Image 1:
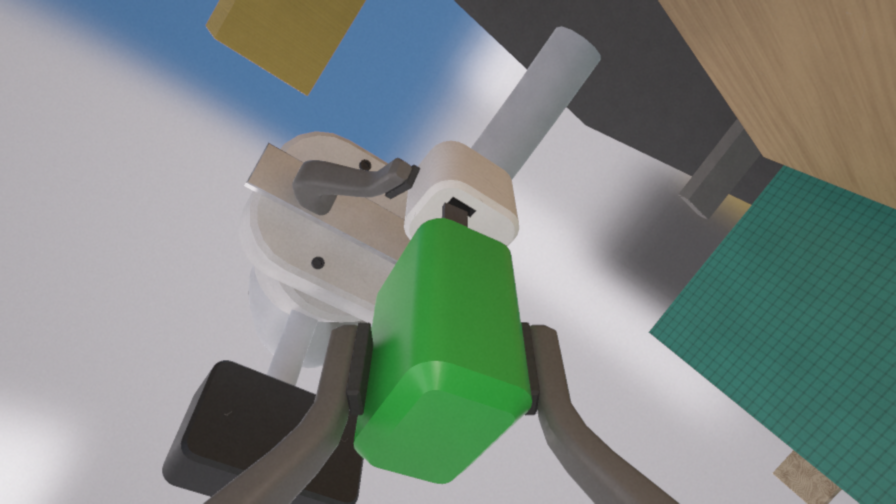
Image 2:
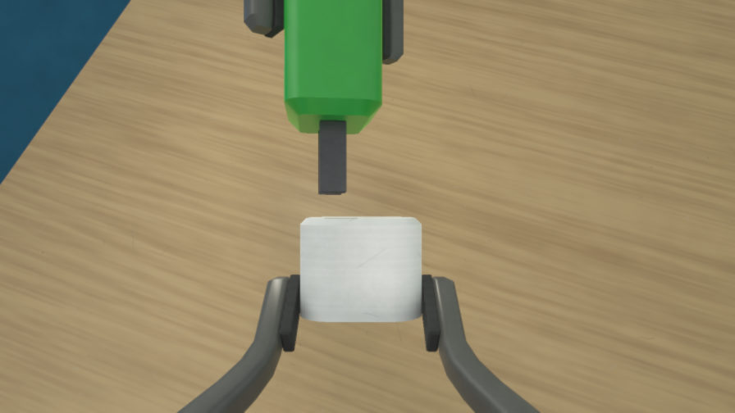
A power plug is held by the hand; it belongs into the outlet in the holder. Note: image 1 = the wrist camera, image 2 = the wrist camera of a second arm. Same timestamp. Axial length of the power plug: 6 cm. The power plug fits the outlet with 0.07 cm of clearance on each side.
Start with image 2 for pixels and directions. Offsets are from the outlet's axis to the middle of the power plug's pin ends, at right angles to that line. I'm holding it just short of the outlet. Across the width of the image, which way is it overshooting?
To the left.

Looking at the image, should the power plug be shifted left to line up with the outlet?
No

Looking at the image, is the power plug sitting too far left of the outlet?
Yes

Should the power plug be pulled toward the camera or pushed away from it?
pulled

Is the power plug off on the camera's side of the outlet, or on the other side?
the other side

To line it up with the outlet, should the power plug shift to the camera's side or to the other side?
the camera's side
